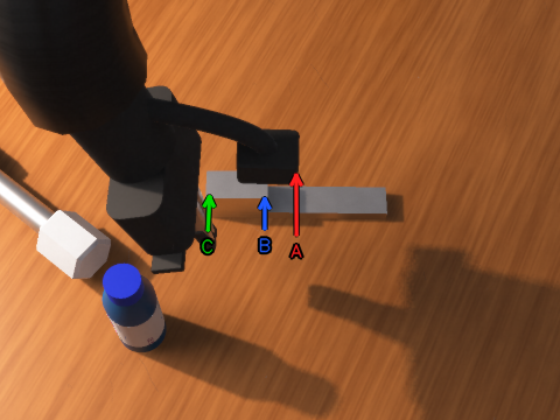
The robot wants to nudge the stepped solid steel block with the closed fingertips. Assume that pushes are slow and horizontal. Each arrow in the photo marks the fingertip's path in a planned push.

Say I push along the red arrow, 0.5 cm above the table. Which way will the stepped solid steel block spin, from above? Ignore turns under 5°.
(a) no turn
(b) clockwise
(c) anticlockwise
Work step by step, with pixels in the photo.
The push goes from [296, 234] to [296, 175].
In the photo, it goes mostly up.
The center of mass is at [271, 197]. Projected to the push's height, it's at [271, 202].
The push's line passes right of the center of mass.
Pushing up, right of the center of mass, turns it counterclockwise.
Answer: c
